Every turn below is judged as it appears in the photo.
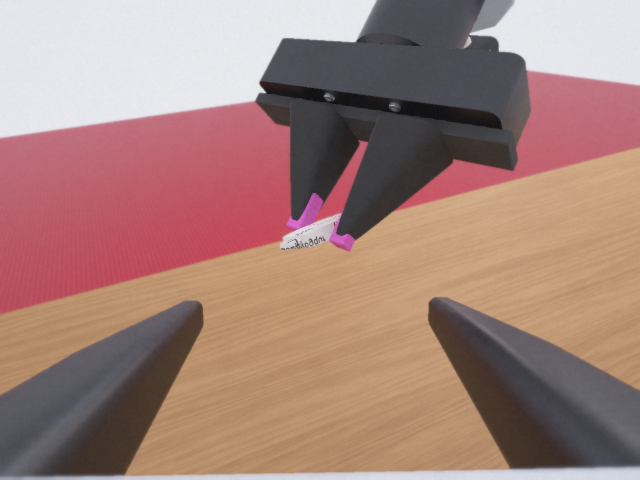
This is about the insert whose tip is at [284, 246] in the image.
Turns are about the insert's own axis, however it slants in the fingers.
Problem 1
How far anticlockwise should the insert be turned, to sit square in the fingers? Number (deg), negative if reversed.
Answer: -22

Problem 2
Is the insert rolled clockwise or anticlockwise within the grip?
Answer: Anticlockwise
